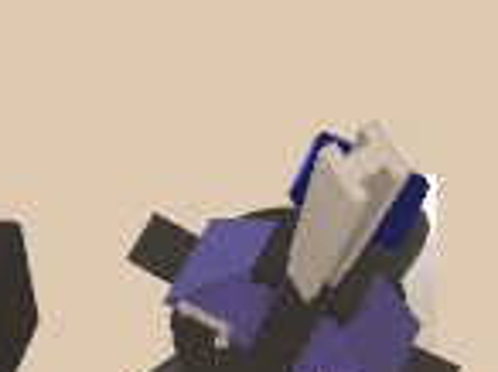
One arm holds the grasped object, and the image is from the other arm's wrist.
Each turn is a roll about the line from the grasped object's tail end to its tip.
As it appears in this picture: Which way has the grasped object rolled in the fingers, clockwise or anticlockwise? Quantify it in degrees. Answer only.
Clockwise, 32 degrees

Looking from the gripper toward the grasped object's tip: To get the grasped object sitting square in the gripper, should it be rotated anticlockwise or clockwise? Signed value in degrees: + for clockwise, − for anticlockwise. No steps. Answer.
+32

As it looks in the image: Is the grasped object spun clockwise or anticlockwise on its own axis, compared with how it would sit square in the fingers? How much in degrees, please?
Clockwise, 32 degrees

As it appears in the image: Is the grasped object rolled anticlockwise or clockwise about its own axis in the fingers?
Clockwise
